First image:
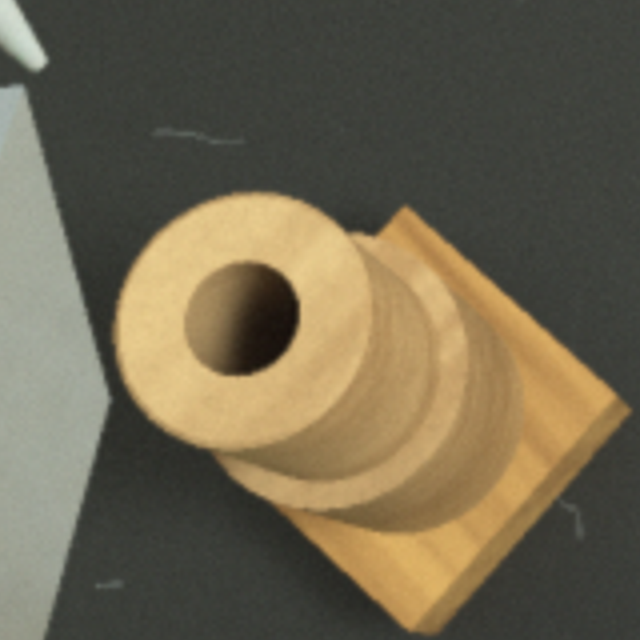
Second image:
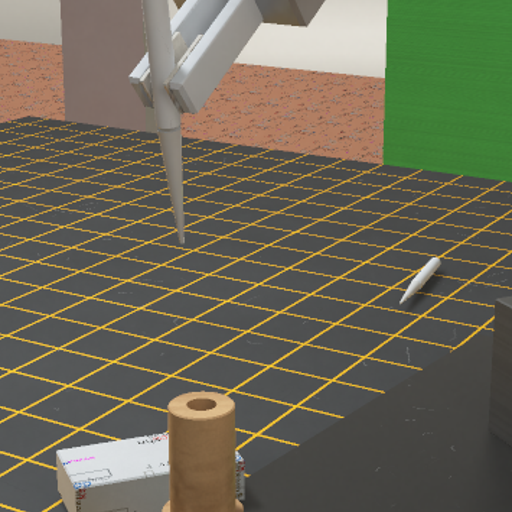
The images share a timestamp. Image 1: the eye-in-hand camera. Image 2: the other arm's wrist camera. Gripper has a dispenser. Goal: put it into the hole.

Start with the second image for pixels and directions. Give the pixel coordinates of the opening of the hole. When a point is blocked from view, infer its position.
(201, 404)
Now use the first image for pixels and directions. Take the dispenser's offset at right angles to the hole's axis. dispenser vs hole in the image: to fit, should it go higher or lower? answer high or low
low
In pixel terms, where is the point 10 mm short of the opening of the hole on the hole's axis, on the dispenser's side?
(205, 297)
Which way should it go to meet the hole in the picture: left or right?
Right
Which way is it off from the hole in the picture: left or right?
Left
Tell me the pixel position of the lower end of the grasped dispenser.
(35, 61)
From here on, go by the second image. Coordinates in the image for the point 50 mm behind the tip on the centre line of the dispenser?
(158, 35)
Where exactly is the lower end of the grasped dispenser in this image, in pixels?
(182, 242)
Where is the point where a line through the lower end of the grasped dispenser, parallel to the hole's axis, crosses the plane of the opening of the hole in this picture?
(184, 415)
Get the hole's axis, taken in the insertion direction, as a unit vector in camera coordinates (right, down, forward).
[-0.01, 0.96, 0.28]
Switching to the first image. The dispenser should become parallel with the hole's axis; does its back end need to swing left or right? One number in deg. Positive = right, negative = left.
1
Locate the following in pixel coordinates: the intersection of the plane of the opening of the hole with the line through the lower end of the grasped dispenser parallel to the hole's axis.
(235, 208)
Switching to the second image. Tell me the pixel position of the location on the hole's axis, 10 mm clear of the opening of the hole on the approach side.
(201, 367)
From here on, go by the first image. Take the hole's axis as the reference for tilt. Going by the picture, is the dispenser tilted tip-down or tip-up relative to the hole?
tip-down
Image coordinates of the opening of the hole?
(242, 318)
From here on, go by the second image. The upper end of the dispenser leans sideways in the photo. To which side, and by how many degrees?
Left, 5°
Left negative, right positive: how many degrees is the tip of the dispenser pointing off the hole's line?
5°
